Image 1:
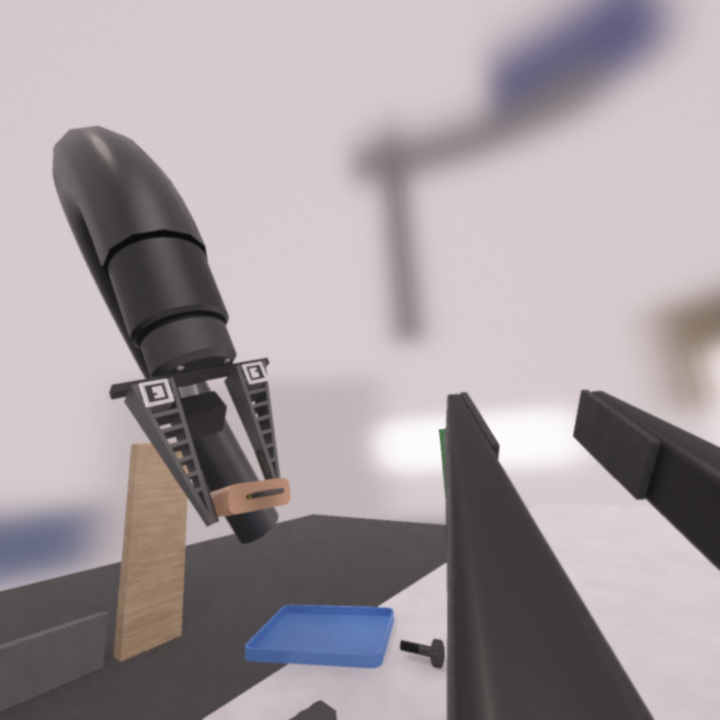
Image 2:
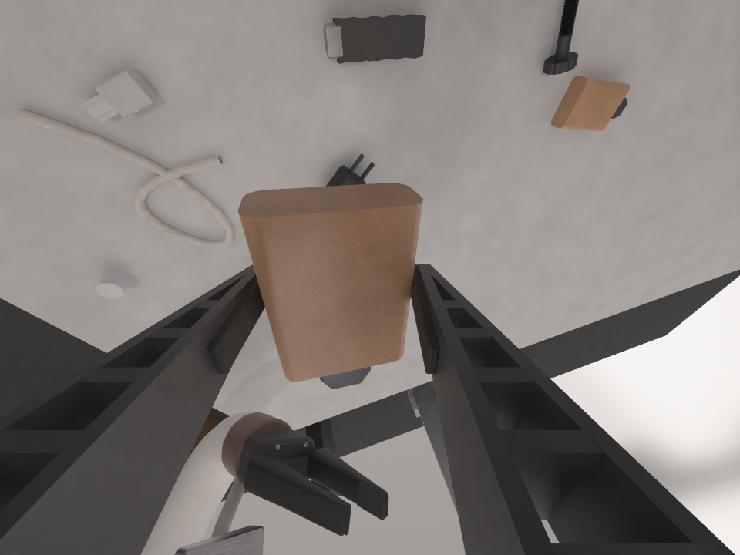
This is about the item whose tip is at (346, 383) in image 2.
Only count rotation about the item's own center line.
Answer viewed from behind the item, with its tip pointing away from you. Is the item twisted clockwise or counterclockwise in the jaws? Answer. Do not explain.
Counterclockwise
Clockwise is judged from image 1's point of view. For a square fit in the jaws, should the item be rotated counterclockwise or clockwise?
Counterclockwise
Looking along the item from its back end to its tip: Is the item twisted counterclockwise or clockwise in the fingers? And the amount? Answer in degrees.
Counterclockwise, 14.9°
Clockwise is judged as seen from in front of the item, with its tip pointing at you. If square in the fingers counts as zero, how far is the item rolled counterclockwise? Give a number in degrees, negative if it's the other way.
-14.9
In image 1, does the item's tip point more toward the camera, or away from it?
Toward
